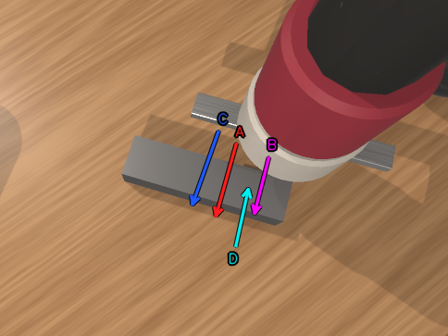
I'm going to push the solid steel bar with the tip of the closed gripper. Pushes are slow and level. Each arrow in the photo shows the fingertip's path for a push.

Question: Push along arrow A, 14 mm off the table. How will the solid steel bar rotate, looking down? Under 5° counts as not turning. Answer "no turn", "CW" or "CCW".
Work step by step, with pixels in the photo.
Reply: The push goes from [236, 143] to [216, 215].
In the photo, it goes mostly down.
The center of mass is at [205, 180].
The push's line passes right of the center of mass.
Pushing down, right of the center of mass, turns it clockwise.
Answer: CW
